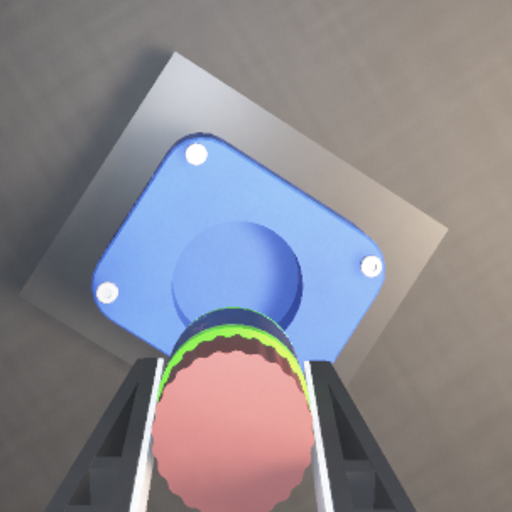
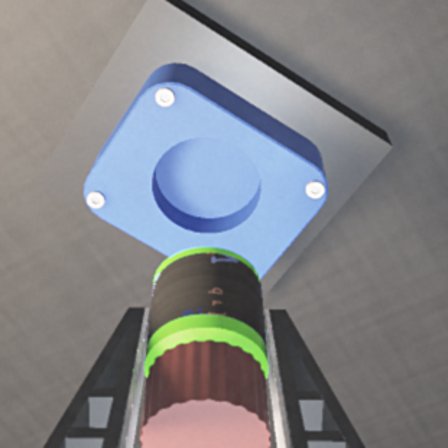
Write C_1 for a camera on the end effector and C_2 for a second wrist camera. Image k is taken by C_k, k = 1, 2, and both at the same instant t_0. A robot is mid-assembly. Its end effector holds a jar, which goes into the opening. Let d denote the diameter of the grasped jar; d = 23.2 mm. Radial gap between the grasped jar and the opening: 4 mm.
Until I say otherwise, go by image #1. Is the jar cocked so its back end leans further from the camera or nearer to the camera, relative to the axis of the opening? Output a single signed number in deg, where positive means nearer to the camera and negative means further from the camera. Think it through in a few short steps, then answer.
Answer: If it were straight, the jar would be seen about 21° from end-on
It's seen about 13° from end-on
Its back end leans 21 - 13 = 8° nearer to the camera, so its leading end points further from the camera
Final answer: 8

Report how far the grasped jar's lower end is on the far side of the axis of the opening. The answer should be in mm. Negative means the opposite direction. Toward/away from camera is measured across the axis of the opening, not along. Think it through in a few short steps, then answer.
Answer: Image #1: leading end at [233, 370], opening at [237, 286]
Image #2: leading end at [207, 280], opening at [206, 187]
Let g be the gap along the axis, d the offset away from image #1's camera, and s the offset to the right in image #1
s ≈ -3.7 mm
In image #1 it looks 14.3 mm out along the axis: 0.26 g + 0.96 d + 0.03 s = 14.3
In image #2 it looks 19.9 mm out along the axis: 0.5 g - 0.83 d + 0.24 s = 19.9
Solving: g = 45.9 mm, d = 2.6 mm
Final answer: 2.6

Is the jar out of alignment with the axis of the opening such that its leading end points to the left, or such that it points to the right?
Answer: Right
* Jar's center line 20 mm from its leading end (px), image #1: [233, 400]
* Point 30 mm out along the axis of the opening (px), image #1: [245, 326]
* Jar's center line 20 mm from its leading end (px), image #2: [206, 357]
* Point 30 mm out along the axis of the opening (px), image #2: [198, 248]
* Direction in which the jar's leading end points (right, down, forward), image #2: [0.01, -0.50, 0.87]
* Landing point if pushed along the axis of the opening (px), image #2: [217, 177]
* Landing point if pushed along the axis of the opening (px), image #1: [223, 299]

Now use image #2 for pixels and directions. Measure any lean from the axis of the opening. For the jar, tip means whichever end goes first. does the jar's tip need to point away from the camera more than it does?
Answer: yes
